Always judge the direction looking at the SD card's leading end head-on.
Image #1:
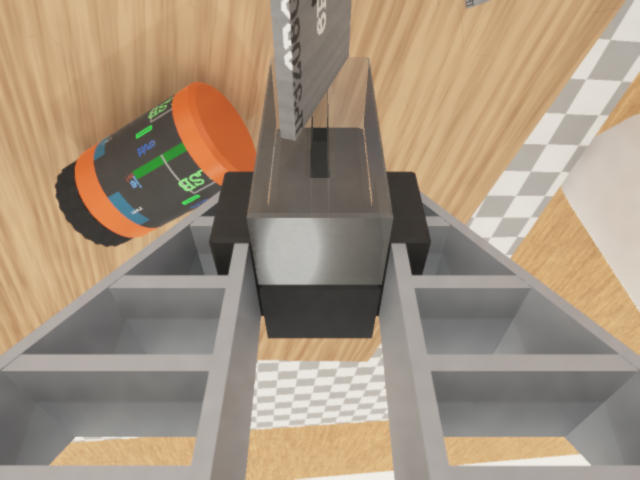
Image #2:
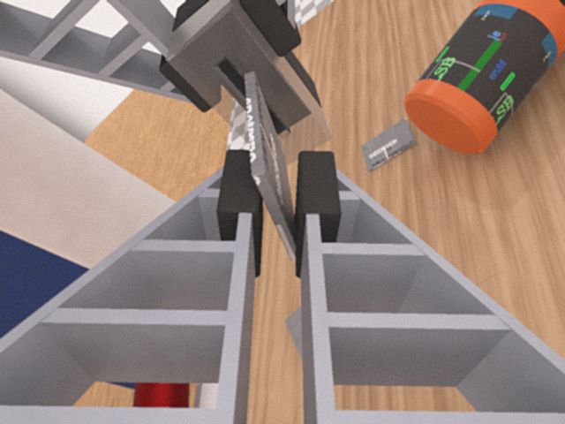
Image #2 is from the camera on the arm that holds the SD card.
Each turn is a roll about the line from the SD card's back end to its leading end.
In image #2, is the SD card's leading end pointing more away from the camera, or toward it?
Away
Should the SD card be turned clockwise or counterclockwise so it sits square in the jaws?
Counterclockwise
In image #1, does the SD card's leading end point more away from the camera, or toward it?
Away
